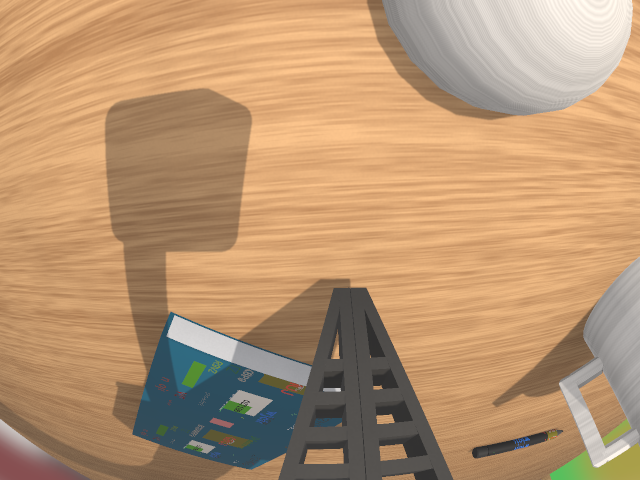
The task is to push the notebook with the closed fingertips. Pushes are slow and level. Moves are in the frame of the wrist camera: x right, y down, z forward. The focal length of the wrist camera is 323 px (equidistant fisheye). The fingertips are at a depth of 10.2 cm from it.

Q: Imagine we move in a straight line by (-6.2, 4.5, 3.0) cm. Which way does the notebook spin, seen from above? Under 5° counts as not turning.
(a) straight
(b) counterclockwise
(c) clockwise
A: b

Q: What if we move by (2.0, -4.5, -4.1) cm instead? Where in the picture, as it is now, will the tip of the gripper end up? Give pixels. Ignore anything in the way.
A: (455, 117)

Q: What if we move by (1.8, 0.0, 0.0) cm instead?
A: (403, 296)

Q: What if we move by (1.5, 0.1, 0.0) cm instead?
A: (394, 299)

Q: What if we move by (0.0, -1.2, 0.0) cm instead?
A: (349, 259)
